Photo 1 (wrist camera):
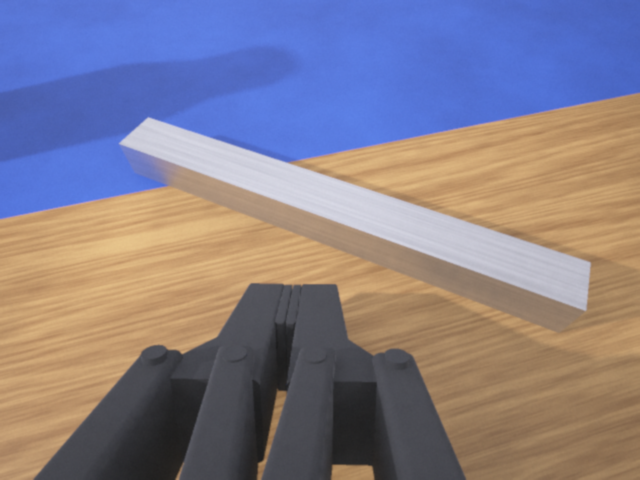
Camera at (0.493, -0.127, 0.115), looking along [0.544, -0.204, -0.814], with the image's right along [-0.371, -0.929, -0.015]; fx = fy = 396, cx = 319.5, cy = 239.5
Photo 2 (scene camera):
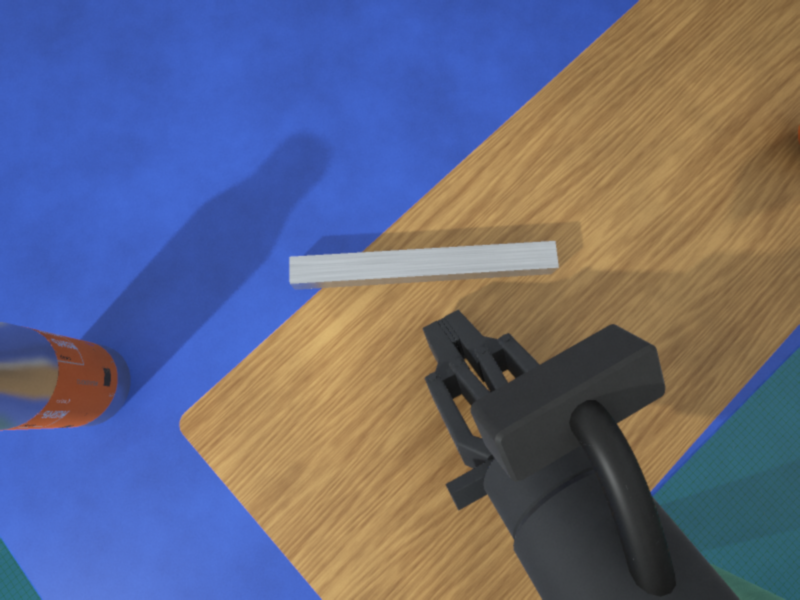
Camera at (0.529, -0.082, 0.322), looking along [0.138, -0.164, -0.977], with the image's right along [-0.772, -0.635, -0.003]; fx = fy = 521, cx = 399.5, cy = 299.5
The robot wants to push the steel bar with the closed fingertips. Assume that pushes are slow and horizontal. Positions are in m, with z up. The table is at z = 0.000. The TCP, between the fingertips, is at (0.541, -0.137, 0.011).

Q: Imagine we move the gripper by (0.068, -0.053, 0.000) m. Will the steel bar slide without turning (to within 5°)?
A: No

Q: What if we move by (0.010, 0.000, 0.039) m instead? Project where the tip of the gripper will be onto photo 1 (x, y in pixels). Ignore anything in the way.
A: (266, 199)

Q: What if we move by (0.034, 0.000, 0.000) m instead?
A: (259, 226)

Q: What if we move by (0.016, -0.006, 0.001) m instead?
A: (295, 261)

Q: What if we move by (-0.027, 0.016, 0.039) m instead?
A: (239, 393)

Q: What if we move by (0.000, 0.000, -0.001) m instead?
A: (294, 316)
